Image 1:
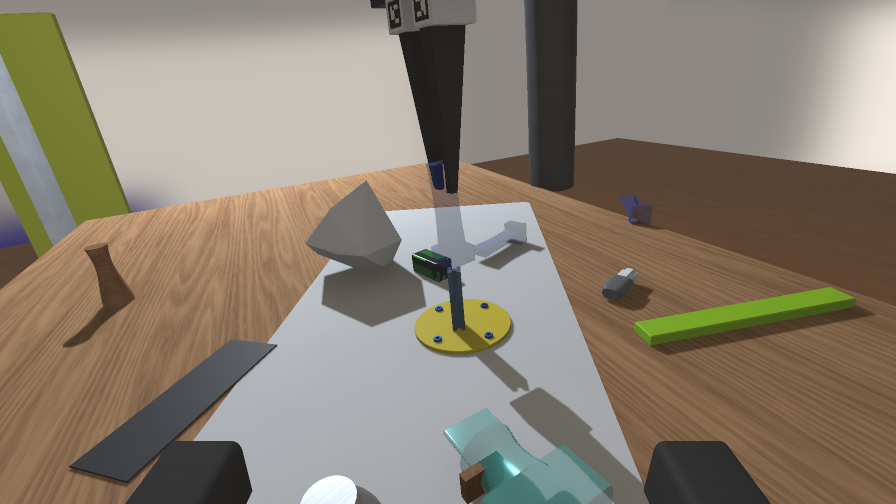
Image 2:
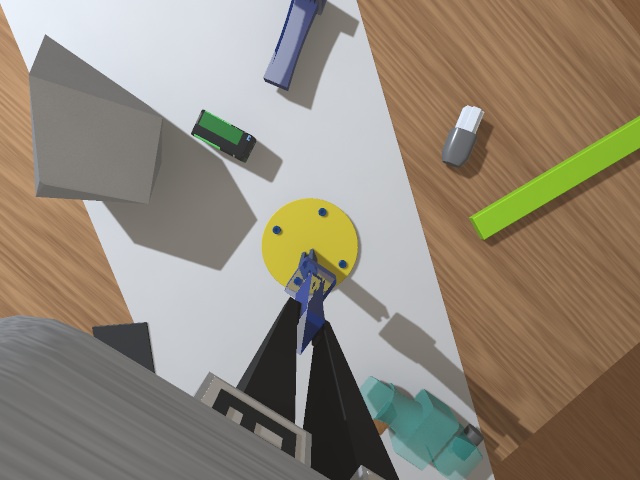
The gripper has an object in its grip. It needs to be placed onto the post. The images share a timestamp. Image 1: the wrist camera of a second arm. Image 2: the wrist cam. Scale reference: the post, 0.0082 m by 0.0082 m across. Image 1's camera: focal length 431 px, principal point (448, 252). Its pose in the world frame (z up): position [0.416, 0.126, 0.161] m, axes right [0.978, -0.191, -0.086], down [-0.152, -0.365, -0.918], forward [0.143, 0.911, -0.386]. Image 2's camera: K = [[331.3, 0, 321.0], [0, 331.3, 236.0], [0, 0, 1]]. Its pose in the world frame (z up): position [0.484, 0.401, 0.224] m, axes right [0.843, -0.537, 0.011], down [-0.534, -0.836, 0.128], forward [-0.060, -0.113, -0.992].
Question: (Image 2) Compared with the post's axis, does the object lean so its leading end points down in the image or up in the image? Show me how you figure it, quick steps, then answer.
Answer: Leading end at (311, 280)
50 mm back along its center line: (305, 319)
If it were straight, that would be at (308, 314)
The difference has a component of 4.4 px down in the image
At about 2.54 px/mm, that's 4.4 / 2.54 = 1.7 mm
Its back end leans asin(1.7 / 50) = 2° that way, so its leading end points up in the image
Final answer: up
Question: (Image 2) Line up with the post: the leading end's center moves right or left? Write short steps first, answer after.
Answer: Leading end at (311, 280), post at (307, 270)
Gap along the axis ≈ 8.0 mm
Pushed straight on, it lands at (311, 276)
Its miss has a component of 3.9 px right
Scale that way ≈ 1.82 px/mm
Offset = 3.9 / 1.82 = 2.1 mm
Final answer: left
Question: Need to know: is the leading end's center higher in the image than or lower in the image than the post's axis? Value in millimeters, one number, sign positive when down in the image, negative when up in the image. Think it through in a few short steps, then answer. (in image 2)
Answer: Leading end at (311, 280), post at (307, 270)
Gap along the axis ≈ 8.0 mm
Pushed straight on, it lands at (311, 276)
Its miss has a component of 6.3 px down in the image
Scale that way ≈ 1.77 px/mm
Offset = 6.3 / 1.77 = 3.6 mm
Final answer: 3.6
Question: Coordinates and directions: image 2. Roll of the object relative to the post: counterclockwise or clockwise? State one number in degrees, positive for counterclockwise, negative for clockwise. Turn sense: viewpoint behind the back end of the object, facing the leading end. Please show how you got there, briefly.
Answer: Across its leading end, its midline runs from (296, 270) to (326, 290)
Matched to the post, that would run from (304, 263) to (318, 297)
So it's rolled about 34° counterclockwise
Final answer: 34
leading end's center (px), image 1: (454, 260)
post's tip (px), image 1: (453, 269)
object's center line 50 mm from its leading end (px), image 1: (443, 181)
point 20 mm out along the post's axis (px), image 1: (451, 240)
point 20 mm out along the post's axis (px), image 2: (306, 279)
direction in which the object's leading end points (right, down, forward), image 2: [0.01, -0.16, 0.99]
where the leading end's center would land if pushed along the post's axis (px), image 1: (455, 272)
